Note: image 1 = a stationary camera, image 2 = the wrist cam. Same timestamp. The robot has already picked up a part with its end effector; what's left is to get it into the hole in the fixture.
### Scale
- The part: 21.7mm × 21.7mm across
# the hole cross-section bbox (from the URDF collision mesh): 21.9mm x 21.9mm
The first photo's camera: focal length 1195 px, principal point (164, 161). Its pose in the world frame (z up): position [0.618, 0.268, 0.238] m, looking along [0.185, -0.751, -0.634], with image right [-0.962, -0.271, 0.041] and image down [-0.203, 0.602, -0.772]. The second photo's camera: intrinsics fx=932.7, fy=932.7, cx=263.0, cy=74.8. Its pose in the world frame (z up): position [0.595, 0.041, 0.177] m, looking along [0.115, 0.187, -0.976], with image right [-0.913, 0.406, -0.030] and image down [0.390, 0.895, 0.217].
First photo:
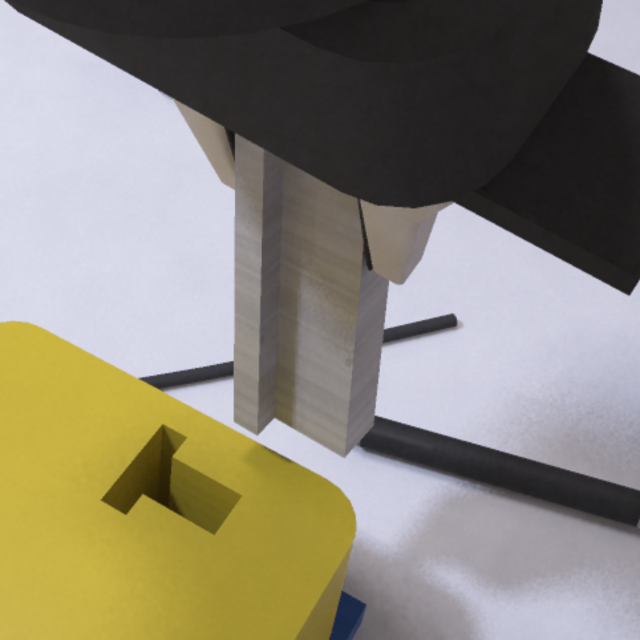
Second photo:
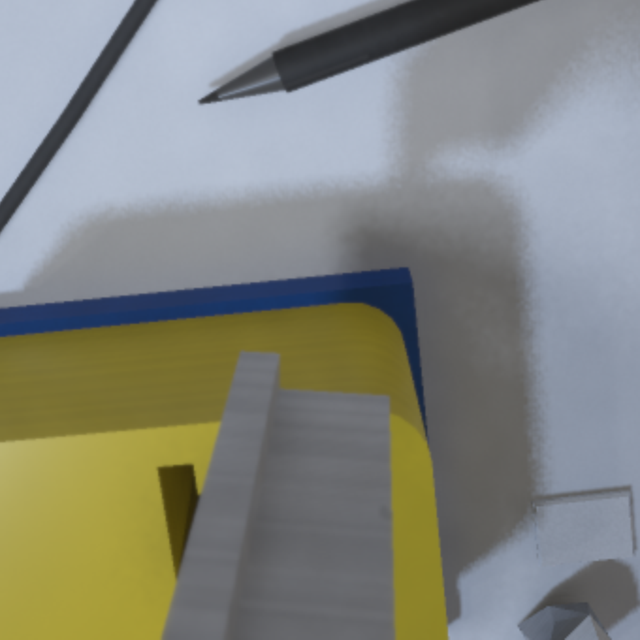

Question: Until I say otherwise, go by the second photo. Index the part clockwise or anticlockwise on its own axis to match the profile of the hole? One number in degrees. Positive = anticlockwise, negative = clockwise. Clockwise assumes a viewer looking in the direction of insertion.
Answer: 7.0
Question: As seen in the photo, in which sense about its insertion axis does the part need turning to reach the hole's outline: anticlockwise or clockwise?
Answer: anticlockwise
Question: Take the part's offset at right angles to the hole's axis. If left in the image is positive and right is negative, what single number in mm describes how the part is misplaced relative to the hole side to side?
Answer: -12.0 mm
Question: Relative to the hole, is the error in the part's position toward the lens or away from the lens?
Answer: Toward the lens
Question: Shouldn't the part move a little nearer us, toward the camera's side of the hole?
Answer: No
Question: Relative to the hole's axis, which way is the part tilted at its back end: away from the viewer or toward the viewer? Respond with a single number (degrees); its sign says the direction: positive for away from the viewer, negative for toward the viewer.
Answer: 0.6
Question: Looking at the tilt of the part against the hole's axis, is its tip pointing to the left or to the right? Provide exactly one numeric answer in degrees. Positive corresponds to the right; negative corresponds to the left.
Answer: 5.0
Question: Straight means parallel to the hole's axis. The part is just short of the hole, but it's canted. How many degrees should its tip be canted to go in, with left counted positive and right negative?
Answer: +5.0°
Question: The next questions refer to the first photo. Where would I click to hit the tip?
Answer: (311, 414)
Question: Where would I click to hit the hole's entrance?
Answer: (179, 487)
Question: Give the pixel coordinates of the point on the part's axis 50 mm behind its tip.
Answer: (324, 215)
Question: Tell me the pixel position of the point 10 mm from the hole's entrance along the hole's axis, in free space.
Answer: (182, 455)
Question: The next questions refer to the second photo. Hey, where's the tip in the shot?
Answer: (313, 422)
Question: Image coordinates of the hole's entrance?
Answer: (232, 519)
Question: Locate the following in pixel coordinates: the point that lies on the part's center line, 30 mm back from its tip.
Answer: (297, 573)
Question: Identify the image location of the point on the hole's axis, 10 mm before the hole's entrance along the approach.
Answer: (228, 564)
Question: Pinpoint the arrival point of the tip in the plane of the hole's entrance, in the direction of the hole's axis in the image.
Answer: (312, 386)
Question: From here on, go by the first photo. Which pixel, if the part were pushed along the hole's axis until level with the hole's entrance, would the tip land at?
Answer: (305, 445)
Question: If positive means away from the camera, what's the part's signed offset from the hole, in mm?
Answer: +14.6 mm
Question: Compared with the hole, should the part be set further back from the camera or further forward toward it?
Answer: Further forward
